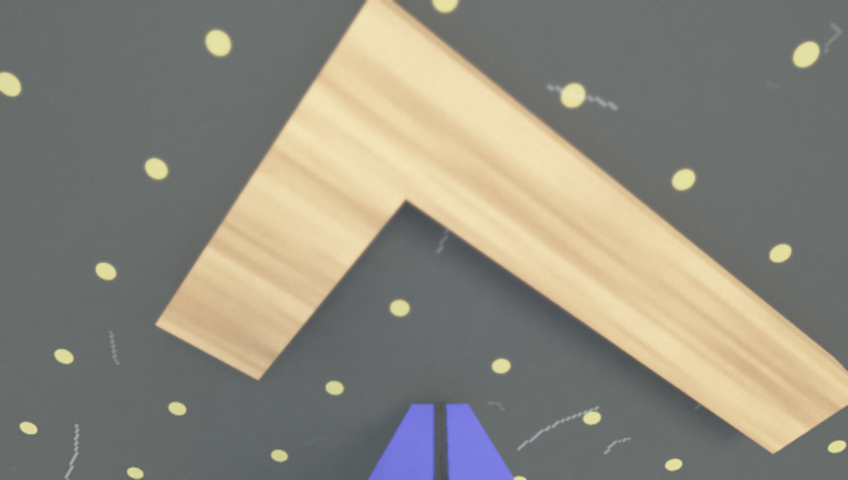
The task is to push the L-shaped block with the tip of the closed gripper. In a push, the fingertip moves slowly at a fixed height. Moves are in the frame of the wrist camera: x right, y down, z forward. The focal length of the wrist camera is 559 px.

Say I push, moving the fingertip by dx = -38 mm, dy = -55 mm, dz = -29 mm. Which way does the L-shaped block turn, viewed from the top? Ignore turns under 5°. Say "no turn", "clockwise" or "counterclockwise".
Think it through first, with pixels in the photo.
The push goes from [440, 417] to [221, 144].
In the photo, it goes mostly up.
The center of mass is at [509, 255].
The push's line passes left of the center of mass.
Pushing up, left of the center of mass, turns it clockwise.
Answer: clockwise
